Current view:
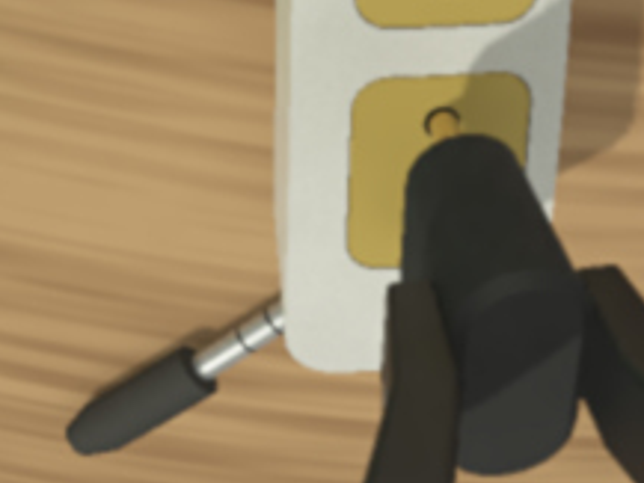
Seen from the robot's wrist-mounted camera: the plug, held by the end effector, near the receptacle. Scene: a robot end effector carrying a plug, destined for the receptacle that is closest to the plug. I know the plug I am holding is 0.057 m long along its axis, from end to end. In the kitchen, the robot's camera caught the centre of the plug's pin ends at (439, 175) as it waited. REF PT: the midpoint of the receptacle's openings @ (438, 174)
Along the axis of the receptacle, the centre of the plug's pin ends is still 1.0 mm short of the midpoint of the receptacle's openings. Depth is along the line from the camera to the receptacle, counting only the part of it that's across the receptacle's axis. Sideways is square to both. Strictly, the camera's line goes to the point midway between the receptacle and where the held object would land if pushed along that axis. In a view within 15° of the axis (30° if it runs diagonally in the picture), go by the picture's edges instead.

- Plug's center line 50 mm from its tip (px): (506, 354)
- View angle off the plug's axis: 30°
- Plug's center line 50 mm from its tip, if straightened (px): (505, 354)
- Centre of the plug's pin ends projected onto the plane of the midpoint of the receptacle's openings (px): (438, 172)
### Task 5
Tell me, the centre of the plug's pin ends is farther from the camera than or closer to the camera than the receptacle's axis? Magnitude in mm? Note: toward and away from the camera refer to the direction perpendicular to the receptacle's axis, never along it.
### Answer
Closer, 0.3 mm
